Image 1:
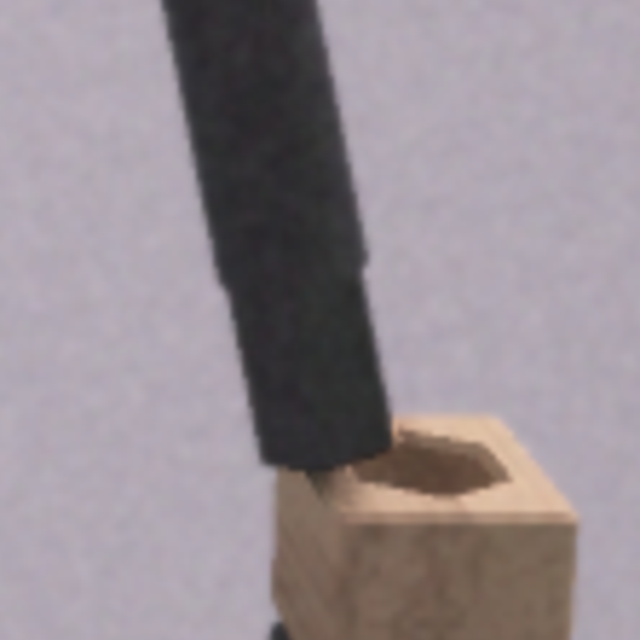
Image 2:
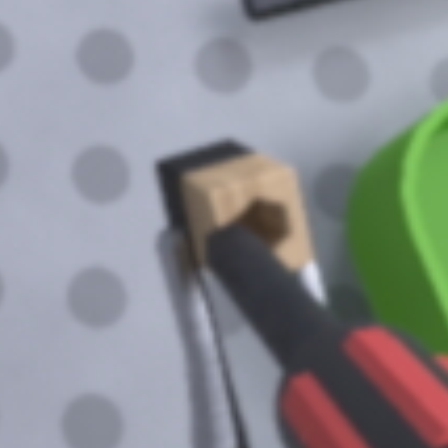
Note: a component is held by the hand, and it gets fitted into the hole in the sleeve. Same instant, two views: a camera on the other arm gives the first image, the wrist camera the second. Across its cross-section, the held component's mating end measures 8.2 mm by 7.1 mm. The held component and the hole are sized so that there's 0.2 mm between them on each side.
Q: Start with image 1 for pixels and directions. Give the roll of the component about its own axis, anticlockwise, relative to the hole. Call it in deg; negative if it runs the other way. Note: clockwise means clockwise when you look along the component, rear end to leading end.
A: -14

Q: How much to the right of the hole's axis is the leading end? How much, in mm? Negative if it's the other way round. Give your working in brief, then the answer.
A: Leading end at [329, 451], hole at [421, 462]
Gap along the axis ≈ 1.0 mm
Pushed straight in, it lands at [328, 469]
Its miss has a component of 93.2 px to the left
Scale that way ≈ 18.98 px/mm
Offset = 93.2 / 18.98 = 4.9 mm
Answer: -4.9

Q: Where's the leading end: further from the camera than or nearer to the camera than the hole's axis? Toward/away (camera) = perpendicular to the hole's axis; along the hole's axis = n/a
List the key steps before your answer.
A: Image 1: leading end at [329, 451], hole at [421, 462]
Image 2: leading end at [230, 248], hole at [262, 229]
Let g be the gap along the axis, d the offset away from image 1's camera, and s the offset to the right in image 1
s ≈ -4.9 mm
In image 1 it looks 0.0 mm out along the axis: 0.93 g + 0.36 d + 0.01 s = 0.0
In image 2 it looks 4.5 mm across the axis (down is positive): -0.86 d - 0.5 s = 4.5
Solving: g = 1.0 mm, d = -2.4 mm
Answer: Nearer

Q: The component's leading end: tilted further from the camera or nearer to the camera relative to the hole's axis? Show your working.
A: If it were straight, the component would be seen about 69° from end-on
It's seen about 73° from end-on
Its rear end leans 73 - 69 = 4° further from the camera, so its leading end points nearer to the camera
Answer: Nearer

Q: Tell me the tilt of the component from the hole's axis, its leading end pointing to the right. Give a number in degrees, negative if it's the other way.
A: 13
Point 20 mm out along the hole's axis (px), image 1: [438, 104]
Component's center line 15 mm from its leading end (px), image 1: [274, 180]
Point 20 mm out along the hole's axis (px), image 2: [324, 266]
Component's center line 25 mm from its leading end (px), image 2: [262, 286]
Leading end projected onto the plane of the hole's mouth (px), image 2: [227, 247]

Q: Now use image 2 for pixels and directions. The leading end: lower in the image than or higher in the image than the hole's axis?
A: Lower

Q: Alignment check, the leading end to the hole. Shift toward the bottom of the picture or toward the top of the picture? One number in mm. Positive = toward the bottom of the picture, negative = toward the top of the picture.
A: -2.2
